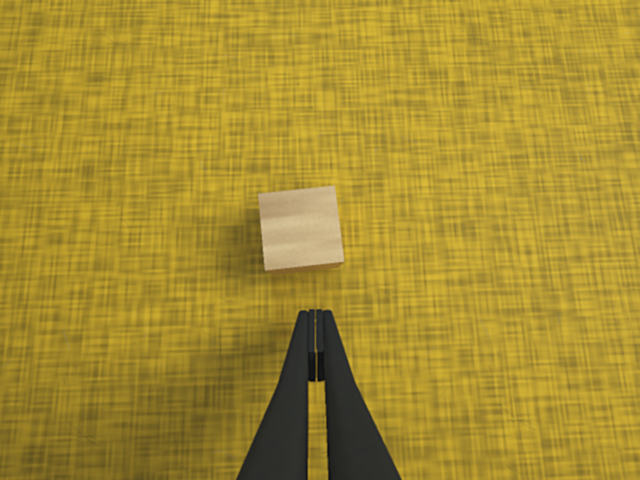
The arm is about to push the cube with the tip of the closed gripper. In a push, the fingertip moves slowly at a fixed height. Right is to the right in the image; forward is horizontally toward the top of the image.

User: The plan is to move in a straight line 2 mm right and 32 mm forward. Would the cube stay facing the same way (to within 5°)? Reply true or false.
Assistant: false

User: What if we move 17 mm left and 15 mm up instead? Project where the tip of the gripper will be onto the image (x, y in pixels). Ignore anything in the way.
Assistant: [264, 327]

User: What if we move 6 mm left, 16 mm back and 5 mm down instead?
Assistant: [299, 363]
